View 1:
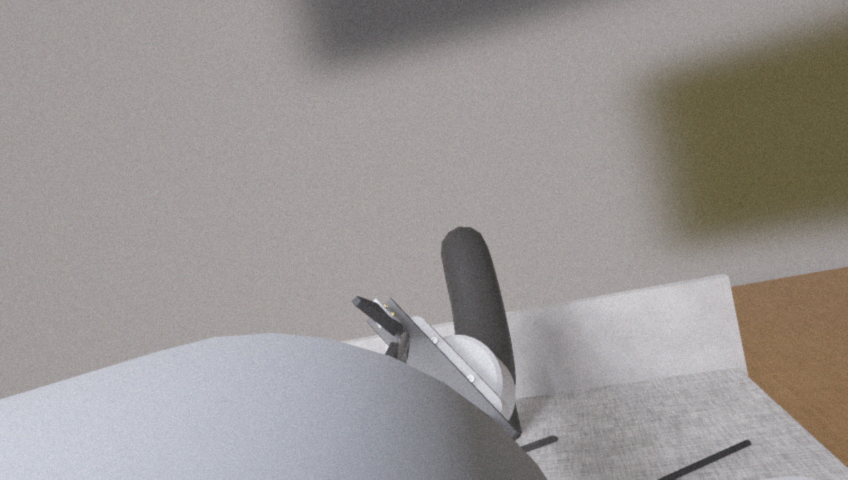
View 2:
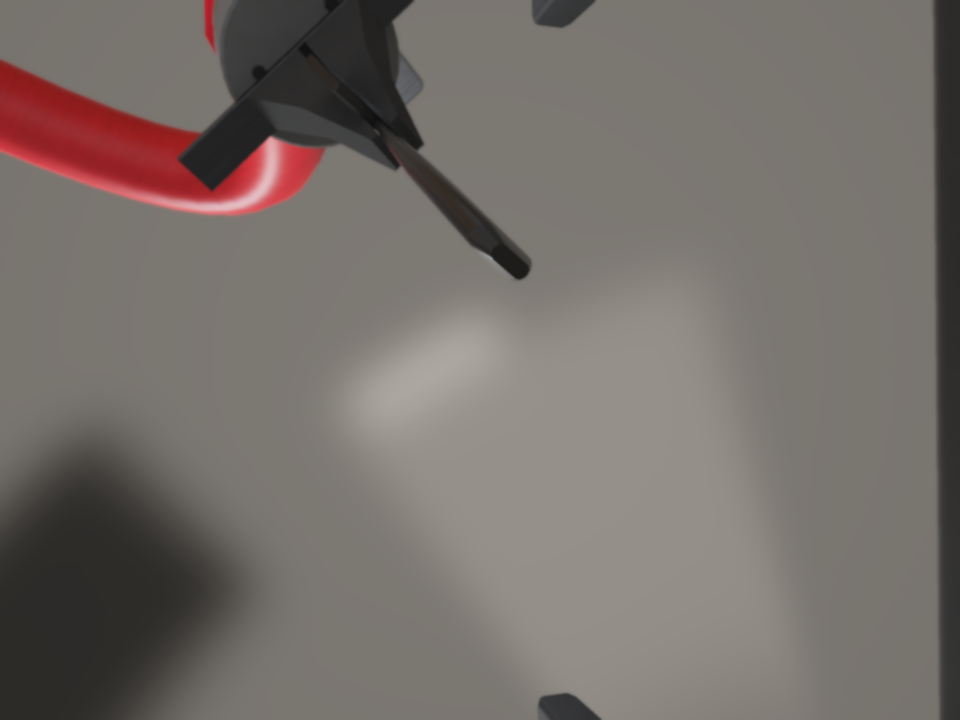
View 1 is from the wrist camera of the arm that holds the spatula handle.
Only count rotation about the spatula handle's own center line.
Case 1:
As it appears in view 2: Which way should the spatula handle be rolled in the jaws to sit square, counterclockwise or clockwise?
Clockwise

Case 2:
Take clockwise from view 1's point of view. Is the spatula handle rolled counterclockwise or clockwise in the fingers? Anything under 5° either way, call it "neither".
Clockwise

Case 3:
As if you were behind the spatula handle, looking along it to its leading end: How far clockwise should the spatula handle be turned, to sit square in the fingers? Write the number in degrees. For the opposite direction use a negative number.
-7
